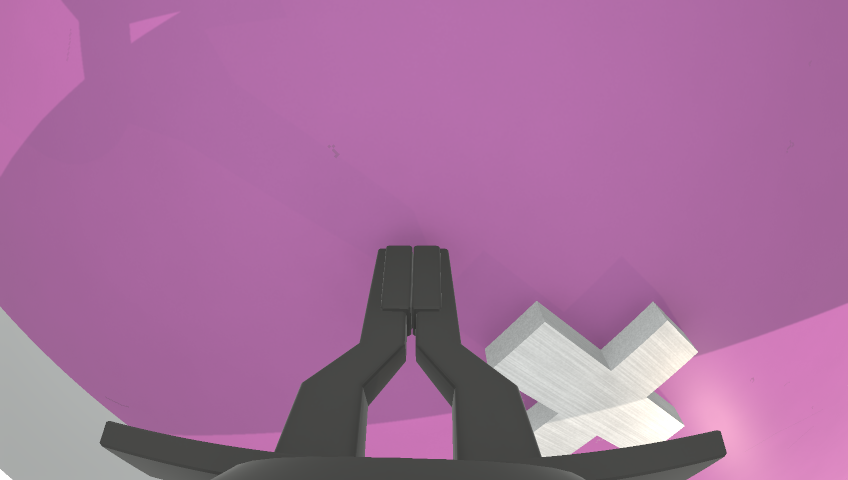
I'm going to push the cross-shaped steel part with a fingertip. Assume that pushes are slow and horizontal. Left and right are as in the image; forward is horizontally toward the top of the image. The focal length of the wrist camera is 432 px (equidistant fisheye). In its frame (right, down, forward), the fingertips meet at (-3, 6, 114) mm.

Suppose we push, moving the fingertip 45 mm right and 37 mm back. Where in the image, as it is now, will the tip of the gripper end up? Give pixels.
(557, 363)

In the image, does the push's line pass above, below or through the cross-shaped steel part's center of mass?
Through it

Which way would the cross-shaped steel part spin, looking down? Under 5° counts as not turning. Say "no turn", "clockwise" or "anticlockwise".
no turn

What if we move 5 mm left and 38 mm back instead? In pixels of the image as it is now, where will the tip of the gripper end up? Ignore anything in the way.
(397, 369)

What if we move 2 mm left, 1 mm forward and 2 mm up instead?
(405, 261)

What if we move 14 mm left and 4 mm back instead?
(361, 273)

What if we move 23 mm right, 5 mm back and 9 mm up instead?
(503, 297)
